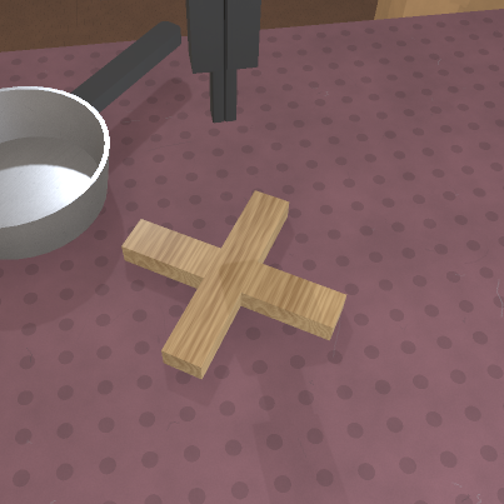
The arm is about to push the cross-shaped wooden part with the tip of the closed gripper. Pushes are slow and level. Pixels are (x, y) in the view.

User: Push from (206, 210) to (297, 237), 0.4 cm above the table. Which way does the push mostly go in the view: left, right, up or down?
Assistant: right

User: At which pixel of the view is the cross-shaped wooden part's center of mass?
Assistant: (230, 276)

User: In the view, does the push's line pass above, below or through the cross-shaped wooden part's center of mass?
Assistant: Above it

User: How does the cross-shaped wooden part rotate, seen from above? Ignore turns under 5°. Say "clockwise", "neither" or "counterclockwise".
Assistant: clockwise
